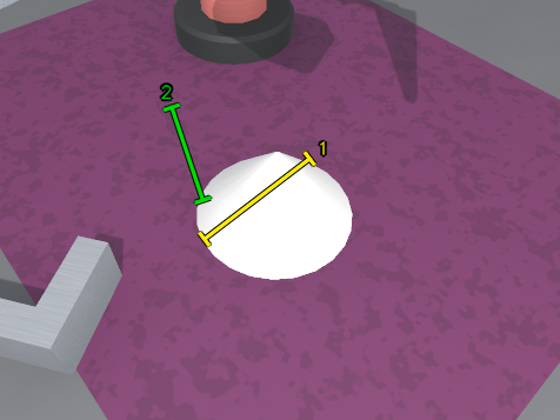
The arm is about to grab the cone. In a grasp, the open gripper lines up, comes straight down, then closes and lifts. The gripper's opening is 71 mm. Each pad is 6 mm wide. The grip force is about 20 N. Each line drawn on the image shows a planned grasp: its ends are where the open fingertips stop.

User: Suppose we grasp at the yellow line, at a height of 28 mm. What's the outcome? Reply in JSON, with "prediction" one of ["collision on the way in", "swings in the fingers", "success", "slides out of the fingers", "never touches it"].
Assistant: {"prediction": "slides out of the fingers"}
